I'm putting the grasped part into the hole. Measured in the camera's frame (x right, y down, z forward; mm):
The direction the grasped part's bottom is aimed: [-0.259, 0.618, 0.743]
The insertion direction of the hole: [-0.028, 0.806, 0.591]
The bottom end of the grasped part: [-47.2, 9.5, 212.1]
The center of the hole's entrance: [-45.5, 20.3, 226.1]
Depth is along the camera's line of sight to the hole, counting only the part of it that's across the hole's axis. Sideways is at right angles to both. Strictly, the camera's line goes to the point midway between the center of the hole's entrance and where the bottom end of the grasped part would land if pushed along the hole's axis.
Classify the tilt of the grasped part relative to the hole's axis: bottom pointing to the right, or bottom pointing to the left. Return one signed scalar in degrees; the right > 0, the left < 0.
-9.7
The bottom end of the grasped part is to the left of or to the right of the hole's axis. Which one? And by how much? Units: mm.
3.4 mm left
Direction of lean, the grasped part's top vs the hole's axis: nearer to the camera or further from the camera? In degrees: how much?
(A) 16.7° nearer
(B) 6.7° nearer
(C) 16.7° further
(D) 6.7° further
A
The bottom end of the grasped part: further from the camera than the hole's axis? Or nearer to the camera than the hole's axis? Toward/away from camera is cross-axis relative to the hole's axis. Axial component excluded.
Nearer
